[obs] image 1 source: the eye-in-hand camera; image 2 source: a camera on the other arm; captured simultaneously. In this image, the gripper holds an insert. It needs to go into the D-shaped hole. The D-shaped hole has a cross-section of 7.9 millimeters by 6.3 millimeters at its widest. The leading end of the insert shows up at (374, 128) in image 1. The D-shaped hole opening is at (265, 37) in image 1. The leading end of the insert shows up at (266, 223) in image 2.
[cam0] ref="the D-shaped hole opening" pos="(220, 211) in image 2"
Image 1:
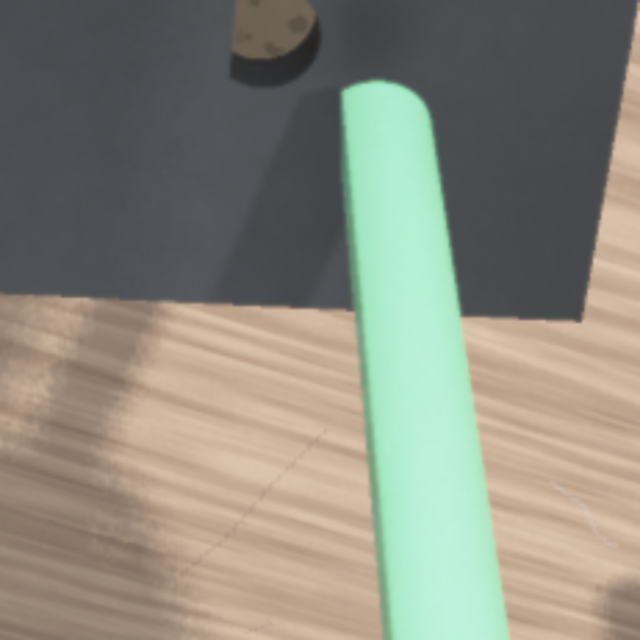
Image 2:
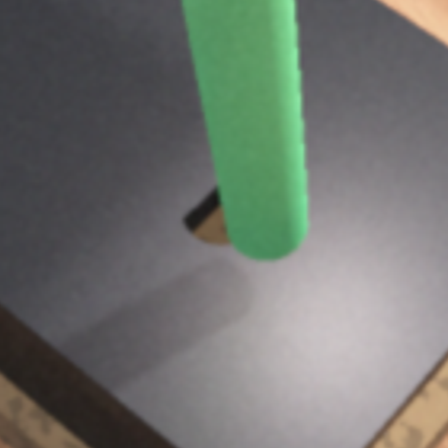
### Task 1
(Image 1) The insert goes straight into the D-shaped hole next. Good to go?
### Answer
Not yet. Tilt the insert's back end 3.6 deg to the right and 9.4 deg toward the viewer, pivoting on its tip. Turn it 6.3 deg clockwise, as seen from its back end. Shift the insert 6 mm to the left and 4 mm toward the viewer. Then slide it straight in.
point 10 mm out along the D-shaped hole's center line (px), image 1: (274, 100)
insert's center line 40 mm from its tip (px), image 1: (427, 605)
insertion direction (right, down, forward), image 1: [-0.07, -0.39, 0.92]
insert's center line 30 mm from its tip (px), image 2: (244, 53)
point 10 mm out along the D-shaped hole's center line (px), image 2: (225, 155)
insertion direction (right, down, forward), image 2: [-0.02, 0.42, 0.91]
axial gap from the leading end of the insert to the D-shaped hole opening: 8 mm
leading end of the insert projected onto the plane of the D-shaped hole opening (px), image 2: (260, 268)
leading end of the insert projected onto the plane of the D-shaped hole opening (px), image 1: (361, 74)
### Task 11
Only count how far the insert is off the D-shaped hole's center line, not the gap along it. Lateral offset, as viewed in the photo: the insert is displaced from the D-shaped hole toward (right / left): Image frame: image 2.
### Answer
Right
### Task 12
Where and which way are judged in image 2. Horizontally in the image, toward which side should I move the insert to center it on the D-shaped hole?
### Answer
The left.
